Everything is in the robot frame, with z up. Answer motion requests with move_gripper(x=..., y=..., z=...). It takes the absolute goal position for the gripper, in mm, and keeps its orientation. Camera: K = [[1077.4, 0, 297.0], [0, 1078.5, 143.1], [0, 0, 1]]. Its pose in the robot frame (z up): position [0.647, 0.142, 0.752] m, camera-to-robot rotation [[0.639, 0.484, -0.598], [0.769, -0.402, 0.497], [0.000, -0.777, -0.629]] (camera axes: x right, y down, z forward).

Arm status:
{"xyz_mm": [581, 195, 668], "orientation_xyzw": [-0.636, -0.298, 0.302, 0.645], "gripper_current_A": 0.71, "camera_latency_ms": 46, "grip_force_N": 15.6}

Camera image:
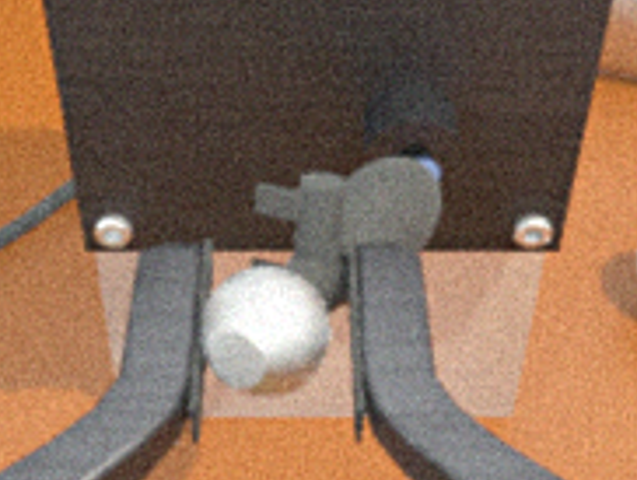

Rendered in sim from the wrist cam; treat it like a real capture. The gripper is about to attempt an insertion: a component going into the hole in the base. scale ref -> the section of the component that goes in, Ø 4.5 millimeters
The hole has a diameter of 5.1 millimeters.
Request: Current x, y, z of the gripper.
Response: [581, 195, 668]
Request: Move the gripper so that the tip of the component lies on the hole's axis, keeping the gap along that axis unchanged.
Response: move_gripper(x=580, y=194, z=668)
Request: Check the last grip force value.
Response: 15.6 N
